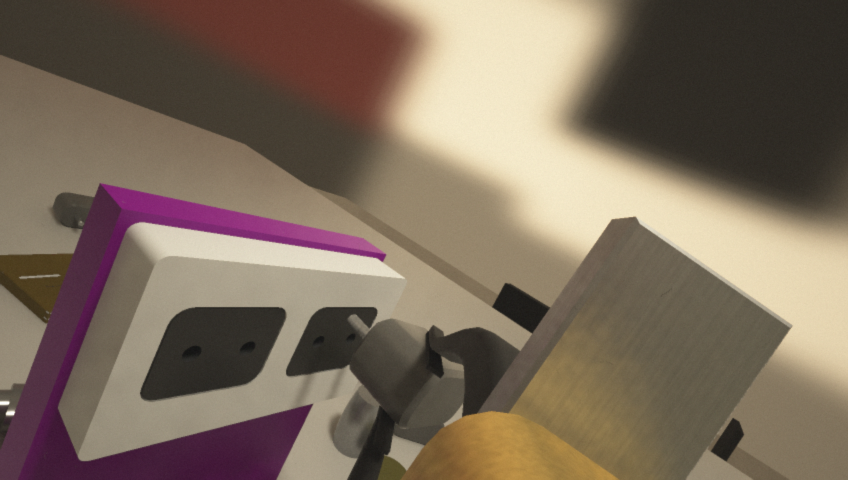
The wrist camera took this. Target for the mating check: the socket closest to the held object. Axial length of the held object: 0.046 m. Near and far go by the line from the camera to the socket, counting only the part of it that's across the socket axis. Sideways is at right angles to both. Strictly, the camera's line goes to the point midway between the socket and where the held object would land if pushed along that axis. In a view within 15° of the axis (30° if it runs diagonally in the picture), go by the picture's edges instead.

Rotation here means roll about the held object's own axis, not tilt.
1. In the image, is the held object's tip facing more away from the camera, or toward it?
Away
